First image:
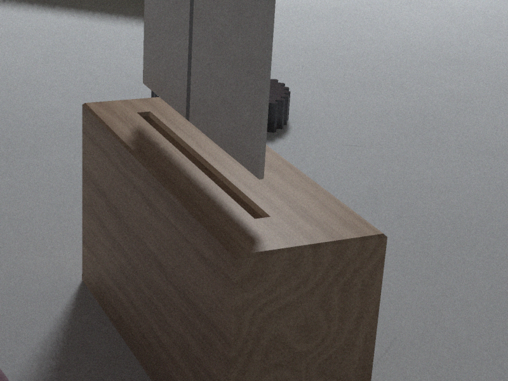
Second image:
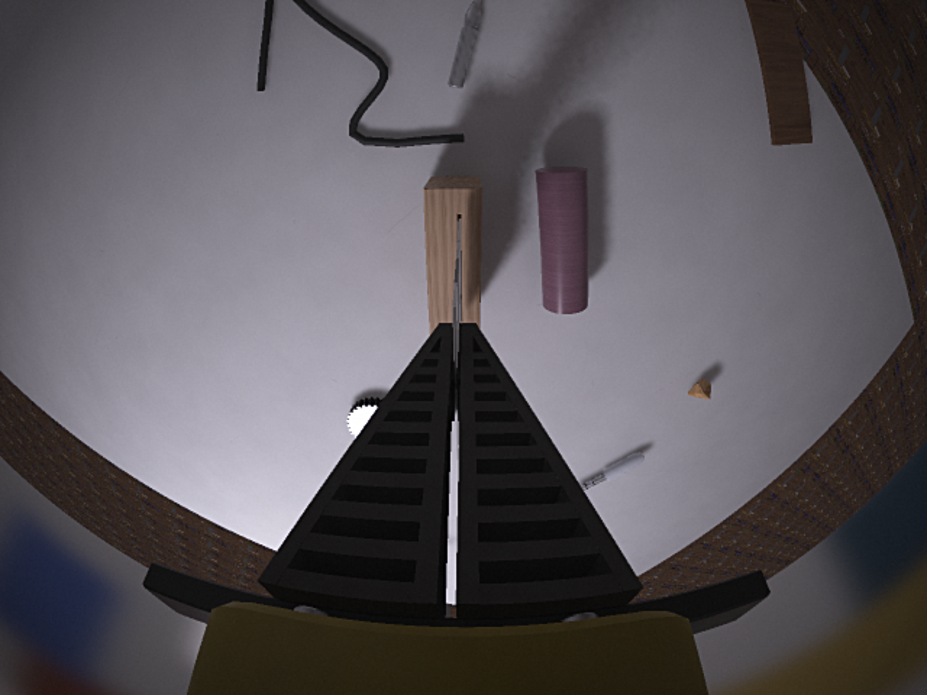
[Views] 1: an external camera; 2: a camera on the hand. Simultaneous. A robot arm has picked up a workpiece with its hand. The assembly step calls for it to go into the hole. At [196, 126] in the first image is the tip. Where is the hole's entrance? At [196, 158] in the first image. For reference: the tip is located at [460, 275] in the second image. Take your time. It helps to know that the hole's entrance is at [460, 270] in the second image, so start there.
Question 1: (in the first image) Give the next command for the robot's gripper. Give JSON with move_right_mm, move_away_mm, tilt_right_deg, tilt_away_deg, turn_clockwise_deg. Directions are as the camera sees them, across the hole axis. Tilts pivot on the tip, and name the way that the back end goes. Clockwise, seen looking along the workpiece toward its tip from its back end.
{"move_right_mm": 0.2, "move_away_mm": 0.0, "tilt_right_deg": 0, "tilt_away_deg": 0, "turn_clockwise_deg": 0}
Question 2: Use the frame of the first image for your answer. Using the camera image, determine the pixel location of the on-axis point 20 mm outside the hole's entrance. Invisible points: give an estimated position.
[200, 51]
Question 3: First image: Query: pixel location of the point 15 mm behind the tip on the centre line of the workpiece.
[199, 44]
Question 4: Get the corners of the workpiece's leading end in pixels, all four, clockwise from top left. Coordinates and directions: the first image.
[145, 86], [149, 85], [260, 176], [254, 177]
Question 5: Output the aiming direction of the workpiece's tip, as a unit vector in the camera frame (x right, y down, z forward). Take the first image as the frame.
[-0.06, 0.93, 0.37]
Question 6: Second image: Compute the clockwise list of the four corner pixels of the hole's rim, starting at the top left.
[458, 216], [461, 216], [462, 319], [458, 319]
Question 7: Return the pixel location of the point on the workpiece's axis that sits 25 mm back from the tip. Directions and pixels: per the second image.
[459, 298]
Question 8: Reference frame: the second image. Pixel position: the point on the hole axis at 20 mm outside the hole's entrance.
[459, 287]
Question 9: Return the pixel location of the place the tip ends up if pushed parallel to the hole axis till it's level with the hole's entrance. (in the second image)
[460, 270]
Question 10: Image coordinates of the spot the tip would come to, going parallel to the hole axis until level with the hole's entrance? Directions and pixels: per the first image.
[195, 158]
